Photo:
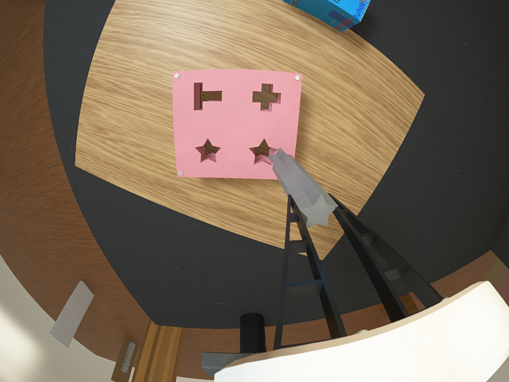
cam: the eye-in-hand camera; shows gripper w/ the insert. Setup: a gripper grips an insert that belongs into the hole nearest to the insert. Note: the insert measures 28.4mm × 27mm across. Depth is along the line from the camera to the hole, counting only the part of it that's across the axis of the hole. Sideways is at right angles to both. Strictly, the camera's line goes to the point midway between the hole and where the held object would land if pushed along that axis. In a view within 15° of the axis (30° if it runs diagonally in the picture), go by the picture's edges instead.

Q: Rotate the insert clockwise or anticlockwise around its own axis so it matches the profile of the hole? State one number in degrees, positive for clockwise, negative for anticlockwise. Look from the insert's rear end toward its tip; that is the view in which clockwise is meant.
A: 4

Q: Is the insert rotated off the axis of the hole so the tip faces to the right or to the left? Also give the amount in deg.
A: Left, 5 degrees

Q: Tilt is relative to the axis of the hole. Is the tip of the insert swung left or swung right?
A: It's swung left.

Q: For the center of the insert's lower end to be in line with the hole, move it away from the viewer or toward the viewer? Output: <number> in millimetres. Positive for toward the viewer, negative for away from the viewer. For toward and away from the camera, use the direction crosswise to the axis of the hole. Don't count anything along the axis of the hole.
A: 10

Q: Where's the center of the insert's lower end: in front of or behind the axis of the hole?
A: Behind

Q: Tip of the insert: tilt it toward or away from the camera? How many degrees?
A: Away, 2°

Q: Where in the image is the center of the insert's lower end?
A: [279, 159]

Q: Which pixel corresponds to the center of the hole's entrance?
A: [263, 153]

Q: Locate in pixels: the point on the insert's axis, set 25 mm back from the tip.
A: [285, 166]

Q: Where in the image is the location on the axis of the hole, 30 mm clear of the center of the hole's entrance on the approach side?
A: [265, 160]

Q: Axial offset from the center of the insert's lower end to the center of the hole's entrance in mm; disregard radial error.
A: Unclear from this far: about 2 to 29 mm. A closer look would settle it.

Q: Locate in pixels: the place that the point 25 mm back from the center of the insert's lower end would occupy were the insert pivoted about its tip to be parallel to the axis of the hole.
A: [282, 166]

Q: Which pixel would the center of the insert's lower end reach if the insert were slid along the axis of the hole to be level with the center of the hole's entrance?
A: [278, 156]
